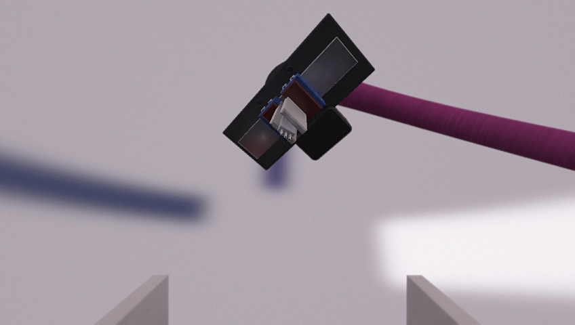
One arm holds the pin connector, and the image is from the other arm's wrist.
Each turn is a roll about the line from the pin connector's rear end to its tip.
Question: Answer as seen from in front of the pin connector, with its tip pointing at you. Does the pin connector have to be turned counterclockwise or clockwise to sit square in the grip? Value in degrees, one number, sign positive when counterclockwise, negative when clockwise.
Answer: -13
